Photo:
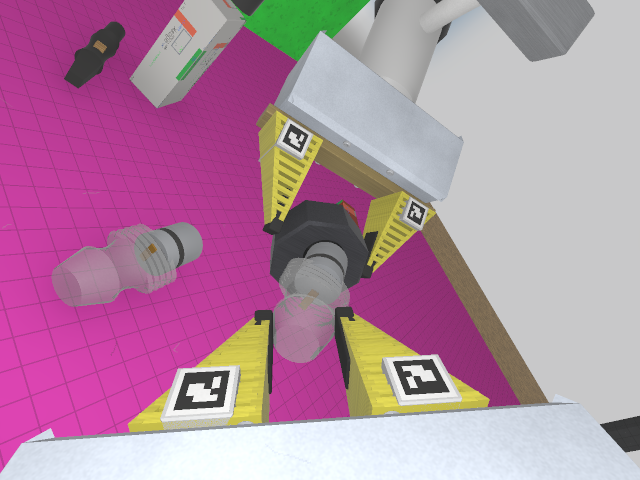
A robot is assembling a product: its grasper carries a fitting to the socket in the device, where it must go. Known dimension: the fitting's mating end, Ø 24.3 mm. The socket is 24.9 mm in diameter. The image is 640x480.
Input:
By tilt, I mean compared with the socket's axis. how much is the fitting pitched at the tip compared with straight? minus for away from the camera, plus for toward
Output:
-11°
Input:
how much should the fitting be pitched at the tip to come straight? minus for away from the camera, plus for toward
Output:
+11°
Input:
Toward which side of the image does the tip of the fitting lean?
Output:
Right
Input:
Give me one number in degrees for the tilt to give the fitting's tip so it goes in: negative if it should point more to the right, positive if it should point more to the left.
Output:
+14°
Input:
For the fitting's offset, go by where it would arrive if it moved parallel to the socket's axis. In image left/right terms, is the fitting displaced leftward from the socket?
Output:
No
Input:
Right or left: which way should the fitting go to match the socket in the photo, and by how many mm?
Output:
Left, 2 mm
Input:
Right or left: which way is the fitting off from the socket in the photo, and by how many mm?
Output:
Right, 2 mm
